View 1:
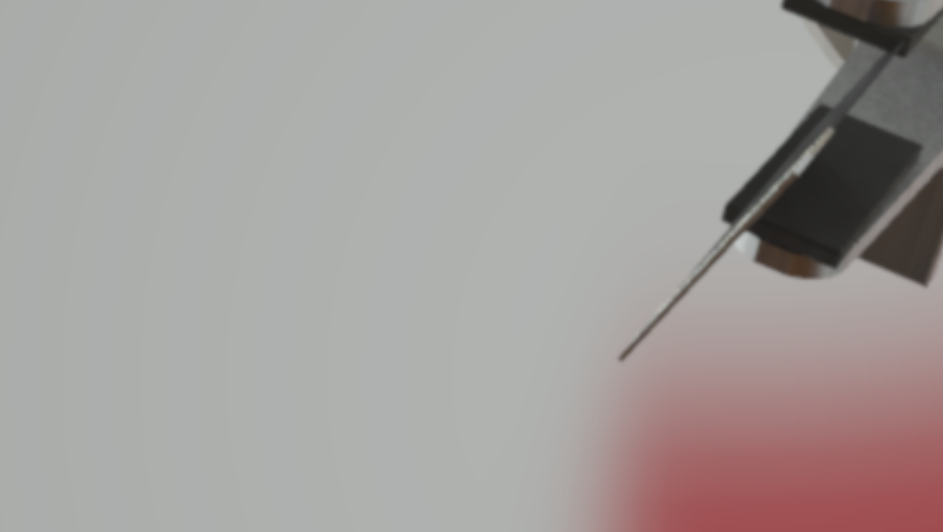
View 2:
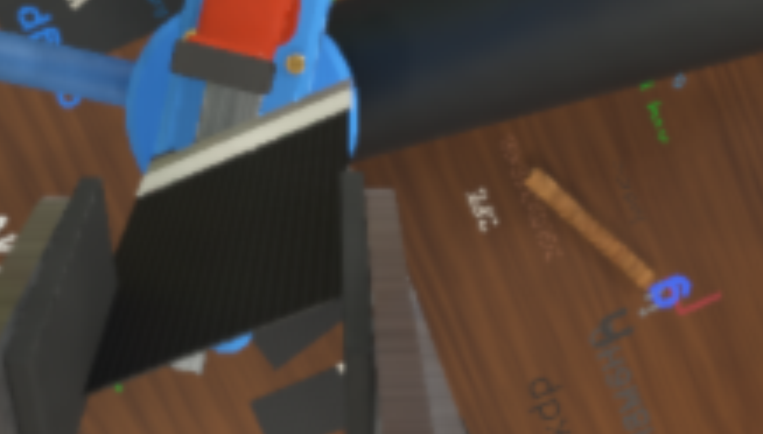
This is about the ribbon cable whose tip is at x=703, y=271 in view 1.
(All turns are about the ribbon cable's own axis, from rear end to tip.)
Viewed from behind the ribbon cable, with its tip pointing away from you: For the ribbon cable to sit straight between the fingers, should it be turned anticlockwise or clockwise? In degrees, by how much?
clockwise, 23°

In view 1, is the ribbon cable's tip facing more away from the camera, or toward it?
toward

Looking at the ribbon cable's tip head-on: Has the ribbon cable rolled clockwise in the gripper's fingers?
yes
